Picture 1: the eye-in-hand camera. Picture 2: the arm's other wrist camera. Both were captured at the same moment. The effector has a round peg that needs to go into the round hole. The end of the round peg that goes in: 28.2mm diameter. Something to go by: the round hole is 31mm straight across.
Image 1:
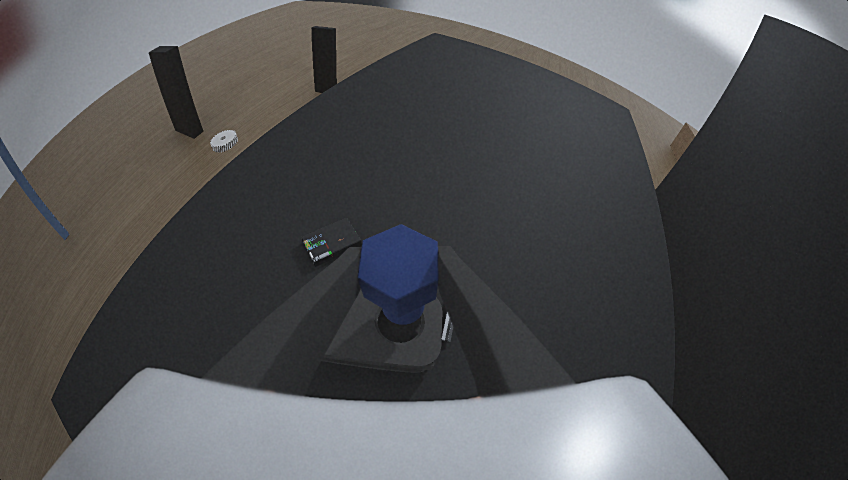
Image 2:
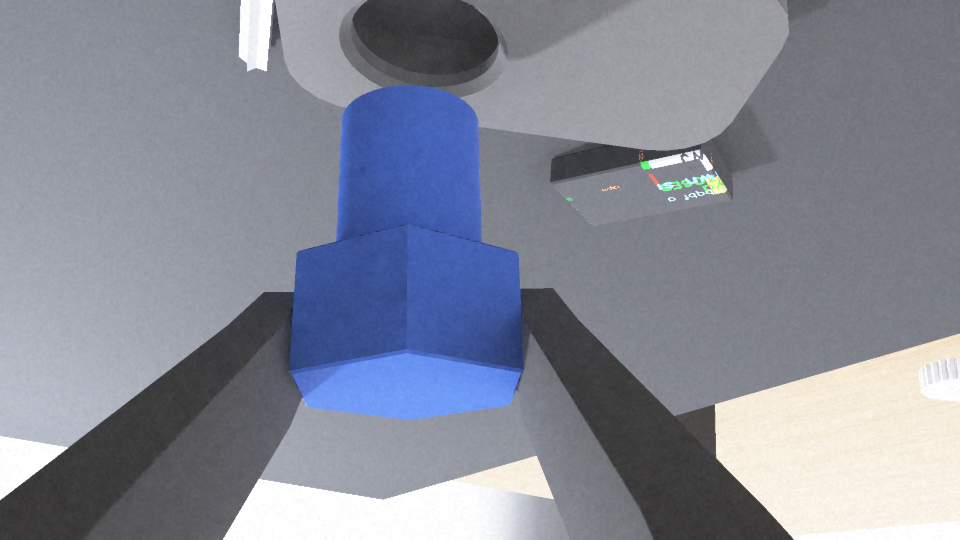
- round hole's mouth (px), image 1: (399, 320)
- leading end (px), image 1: (403, 304)
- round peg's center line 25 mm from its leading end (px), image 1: (401, 287)
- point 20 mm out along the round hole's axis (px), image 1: (401, 309)
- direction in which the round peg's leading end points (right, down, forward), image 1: [-0.02, 0.59, 0.81]
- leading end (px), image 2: (410, 125)
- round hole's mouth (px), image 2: (423, 49)
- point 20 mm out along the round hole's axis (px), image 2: (411, 130)
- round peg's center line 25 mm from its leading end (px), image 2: (409, 234)
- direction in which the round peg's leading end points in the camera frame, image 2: [-0.03, -0.92, 0.39]
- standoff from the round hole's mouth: 15 mm
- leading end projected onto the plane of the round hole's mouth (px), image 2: (419, 66)
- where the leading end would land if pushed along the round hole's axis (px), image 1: (401, 313)
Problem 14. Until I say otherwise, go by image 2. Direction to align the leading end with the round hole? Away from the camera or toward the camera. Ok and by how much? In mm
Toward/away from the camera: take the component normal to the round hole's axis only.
6 mm toward
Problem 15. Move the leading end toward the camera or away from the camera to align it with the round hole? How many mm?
6 mm toward
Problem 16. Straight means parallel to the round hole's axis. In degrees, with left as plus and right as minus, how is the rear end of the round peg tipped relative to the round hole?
-7°
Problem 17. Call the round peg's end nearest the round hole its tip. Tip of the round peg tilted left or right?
Left
